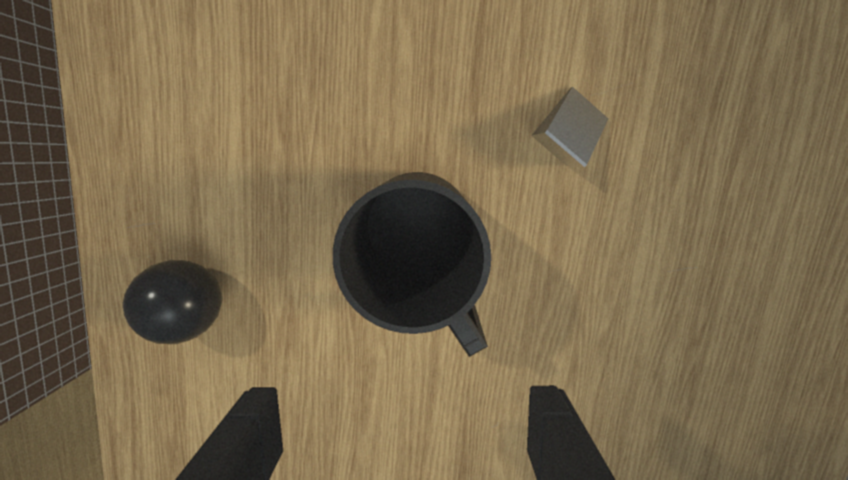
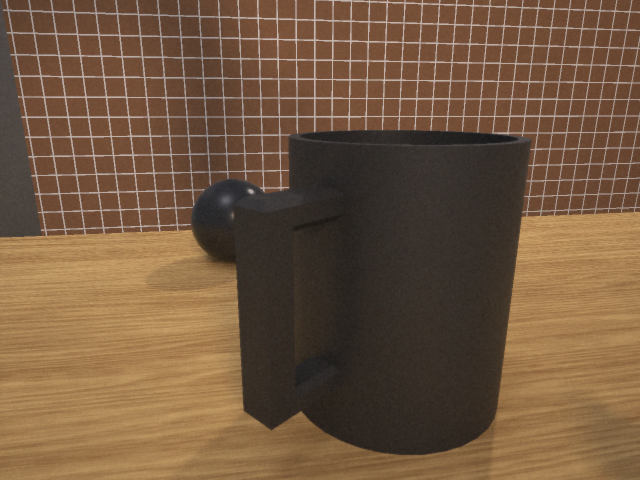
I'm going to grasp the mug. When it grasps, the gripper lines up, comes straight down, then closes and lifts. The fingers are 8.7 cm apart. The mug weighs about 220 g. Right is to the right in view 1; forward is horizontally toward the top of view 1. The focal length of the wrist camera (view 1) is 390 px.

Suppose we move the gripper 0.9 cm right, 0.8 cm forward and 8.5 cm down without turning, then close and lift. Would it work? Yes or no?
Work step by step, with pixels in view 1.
Open fingertips: [352, 307] and [507, 305]
Their height above the table: 6.9 cm
Way in: clear.
The fingers overlap it by 2.5 cm from their tips.
Width at the pads: 6.7 cm
Once gripped, the pads press on it head-on.
Weight: about 220 g
Center of mass: [420, 245], 2.7 cm horizontally from the middle of where it's gripped
The pads can hold that.
Answer: Yes
